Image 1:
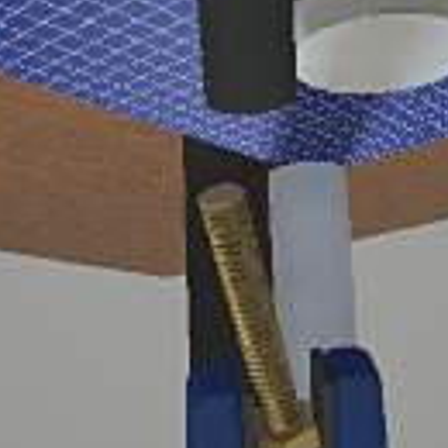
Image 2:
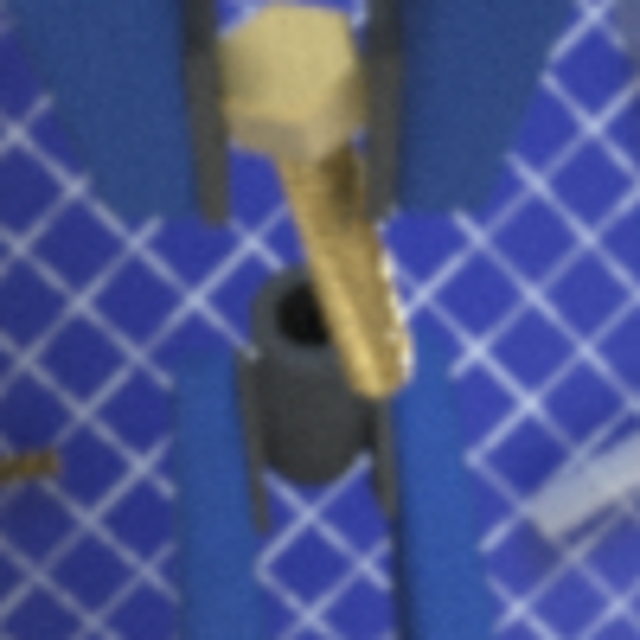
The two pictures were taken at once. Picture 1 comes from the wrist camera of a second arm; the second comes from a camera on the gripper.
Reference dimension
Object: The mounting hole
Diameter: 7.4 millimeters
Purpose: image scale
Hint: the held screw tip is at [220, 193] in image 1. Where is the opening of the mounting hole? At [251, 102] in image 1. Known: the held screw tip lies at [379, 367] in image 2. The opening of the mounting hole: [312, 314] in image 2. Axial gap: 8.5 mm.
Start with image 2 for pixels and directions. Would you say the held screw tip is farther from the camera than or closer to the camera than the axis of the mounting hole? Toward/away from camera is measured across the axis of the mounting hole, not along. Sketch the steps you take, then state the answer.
Image 2: tip at [379, 367], mounting hole at [312, 314]
Image 1: tip at [220, 193], mounting hole at [251, 102]
Let g be the gap along the axis, d the offset away from image 2's camera, and s the offset to the right in image 2
s ≈ 6.5 mm
In image 2 it looks -4.7 mm out along the axis: 0.45 g + 0.89 d - 0.04 s = -4.7
In image 1 it looks 11.1 mm out along the axis: 0.96 g - 0.28 d + 0.06 s = 11.1
Solving: g = 8.5 mm, d = -9.3 mm
Final answer: Closer
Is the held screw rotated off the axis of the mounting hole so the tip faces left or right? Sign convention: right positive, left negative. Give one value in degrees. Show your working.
Tip at [379, 367]
30 mm back along its center line: [322, 176]
If it were straight, that would be at [396, 190]
The difference has a component of 73.8 px left
At about 14.03 px/mm, that's 73.8 / 14.03 = 5.3 mm
Its back end leans asin(5.3 / 30) = 10° that way, so its tip points right
Final answer: 10
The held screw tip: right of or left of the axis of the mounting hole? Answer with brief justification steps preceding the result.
Tip at [379, 367], mounting hole at [312, 314]
Gap along the axis ≈ 8.5 mm
Pushed straight in, it lands at [376, 405]
Its miss has a component of 67.8 px right
Scale that way ≈ 10.48 px/mm
Offset = 67.8 / 10.48 = 6.5 mm
Final answer: Right
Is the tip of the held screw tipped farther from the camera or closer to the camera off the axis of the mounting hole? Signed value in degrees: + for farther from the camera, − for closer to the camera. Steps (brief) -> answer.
If it were straight, the held screw would be seen about 25° from end-on
It's seen about 28° from end-on
Its back end leans 28 - 25 = 3° farther from the camera, so its tip points closer to the camera
Final answer: -3
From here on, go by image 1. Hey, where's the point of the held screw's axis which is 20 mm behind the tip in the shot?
[255, 320]
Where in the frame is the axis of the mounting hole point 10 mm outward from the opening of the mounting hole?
[255, 172]
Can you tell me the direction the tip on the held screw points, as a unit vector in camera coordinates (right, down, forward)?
[-0.22, -0.89, -0.39]
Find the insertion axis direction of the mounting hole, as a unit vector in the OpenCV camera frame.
[-0.06, -0.94, -0.32]
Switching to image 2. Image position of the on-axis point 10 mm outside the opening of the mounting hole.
[311, 265]
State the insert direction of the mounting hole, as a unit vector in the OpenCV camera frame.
[0.04, 0.33, 0.94]
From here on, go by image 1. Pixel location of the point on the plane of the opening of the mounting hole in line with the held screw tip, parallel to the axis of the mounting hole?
[215, 128]
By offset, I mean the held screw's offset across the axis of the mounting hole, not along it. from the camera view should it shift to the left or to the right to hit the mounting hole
to the right
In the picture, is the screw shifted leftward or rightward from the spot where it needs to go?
It's shifted leftward.
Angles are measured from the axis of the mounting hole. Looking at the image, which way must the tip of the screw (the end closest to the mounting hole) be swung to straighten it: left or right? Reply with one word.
right
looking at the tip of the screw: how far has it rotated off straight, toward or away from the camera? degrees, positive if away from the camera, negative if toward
-4°
